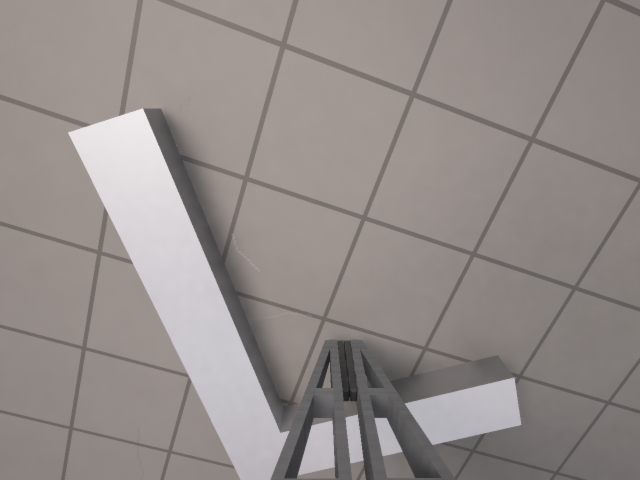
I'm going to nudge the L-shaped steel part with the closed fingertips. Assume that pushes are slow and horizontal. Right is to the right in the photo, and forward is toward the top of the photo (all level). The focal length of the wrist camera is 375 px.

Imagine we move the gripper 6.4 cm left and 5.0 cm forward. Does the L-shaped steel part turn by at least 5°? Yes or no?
Yes

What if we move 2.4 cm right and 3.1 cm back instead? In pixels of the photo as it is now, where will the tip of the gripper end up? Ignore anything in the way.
(406, 415)

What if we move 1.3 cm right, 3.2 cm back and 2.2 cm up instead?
(386, 473)

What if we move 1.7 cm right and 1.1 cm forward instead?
(394, 316)
